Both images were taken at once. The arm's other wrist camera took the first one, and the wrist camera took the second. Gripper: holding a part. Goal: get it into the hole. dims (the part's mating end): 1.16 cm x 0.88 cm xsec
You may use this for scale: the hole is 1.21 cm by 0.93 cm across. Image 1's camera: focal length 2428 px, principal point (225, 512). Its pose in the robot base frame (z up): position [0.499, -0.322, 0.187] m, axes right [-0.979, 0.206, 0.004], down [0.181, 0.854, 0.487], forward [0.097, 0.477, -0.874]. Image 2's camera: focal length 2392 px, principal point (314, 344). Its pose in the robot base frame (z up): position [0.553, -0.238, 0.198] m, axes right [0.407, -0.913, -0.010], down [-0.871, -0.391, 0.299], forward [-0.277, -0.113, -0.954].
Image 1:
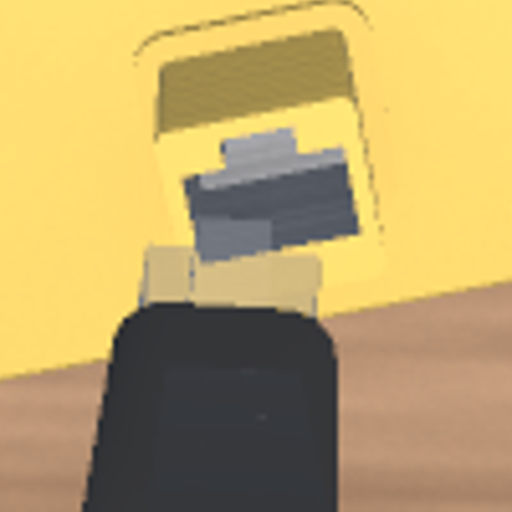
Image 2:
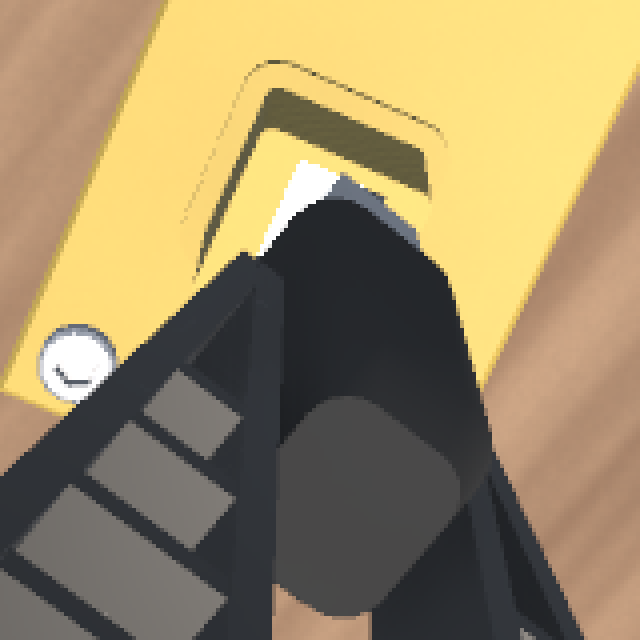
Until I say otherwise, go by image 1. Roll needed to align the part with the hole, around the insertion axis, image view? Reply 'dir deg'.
ccw 15
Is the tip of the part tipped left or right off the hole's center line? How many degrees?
Right, 2°
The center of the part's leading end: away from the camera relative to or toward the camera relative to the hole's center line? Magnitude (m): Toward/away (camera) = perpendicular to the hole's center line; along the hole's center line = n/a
0.000 m
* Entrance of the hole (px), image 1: (271, 206)
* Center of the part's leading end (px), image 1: (231, 292)
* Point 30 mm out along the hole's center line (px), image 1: (281, 386)
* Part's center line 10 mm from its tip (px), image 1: (225, 355)
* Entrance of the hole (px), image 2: (311, 248)
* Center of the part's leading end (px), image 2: (328, 262)
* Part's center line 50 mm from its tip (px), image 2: (343, 490)
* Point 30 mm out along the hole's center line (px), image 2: (306, 369)
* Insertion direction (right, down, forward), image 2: [0.01, -0.30, 0.95]
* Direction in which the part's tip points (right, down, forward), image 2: [-0.01, -0.26, 0.96]
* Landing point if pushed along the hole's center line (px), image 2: (328, 213)
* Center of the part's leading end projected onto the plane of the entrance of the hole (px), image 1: (230, 213)
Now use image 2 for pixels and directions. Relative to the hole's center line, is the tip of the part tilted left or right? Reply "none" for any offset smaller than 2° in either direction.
none
